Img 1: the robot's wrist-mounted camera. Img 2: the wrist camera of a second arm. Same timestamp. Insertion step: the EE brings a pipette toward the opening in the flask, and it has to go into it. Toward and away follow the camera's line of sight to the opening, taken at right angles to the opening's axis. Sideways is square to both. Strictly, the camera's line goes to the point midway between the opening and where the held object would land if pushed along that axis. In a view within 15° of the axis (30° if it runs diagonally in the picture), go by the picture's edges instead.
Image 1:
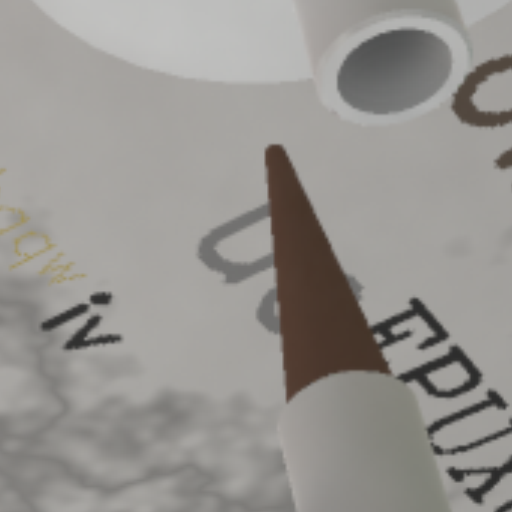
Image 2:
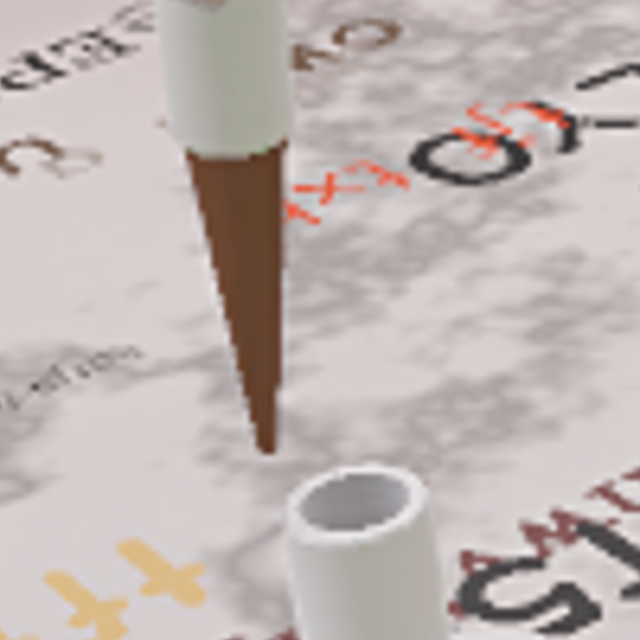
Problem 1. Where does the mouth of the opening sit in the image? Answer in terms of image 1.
x=394, y=72

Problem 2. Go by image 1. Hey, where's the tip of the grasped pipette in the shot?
x=274, y=151

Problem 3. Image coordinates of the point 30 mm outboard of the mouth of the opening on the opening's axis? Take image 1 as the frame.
x=488, y=371

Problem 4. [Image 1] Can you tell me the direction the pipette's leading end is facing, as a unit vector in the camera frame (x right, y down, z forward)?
[-0.02, -0.73, 0.68]

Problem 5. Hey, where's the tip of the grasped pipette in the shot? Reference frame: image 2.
x=268, y=450

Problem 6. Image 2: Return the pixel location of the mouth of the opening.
x=354, y=501

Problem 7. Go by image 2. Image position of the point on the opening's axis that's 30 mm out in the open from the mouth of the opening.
x=299, y=150

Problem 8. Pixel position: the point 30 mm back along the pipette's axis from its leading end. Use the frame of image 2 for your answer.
x=231, y=106

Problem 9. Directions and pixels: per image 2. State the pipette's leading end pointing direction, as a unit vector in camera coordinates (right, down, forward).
[0.04, 0.89, 0.45]

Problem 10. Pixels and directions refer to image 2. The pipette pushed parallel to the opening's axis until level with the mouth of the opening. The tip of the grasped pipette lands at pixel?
x=269, y=456

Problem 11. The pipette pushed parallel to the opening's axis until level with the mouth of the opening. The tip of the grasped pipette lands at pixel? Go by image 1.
x=273, y=146

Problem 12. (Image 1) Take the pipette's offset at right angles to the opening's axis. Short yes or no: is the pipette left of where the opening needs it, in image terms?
Yes

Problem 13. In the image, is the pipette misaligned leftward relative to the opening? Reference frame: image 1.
Yes

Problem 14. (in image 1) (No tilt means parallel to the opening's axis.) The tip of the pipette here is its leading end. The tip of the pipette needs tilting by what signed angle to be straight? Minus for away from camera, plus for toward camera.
+3°

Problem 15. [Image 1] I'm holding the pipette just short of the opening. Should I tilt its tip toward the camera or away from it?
Toward the camera.

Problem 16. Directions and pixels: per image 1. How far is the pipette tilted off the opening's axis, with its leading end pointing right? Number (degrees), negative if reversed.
-1

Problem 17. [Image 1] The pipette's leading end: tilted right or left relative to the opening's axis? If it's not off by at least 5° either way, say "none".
none

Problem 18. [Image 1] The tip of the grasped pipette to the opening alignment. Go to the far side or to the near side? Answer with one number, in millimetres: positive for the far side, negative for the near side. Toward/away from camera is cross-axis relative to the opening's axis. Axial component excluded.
-4.1

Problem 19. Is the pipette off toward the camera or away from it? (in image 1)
away

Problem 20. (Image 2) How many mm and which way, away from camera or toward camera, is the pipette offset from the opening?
9.4 mm away from the camera.

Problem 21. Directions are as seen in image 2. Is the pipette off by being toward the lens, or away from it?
Away from the lens, 9.4 mm.
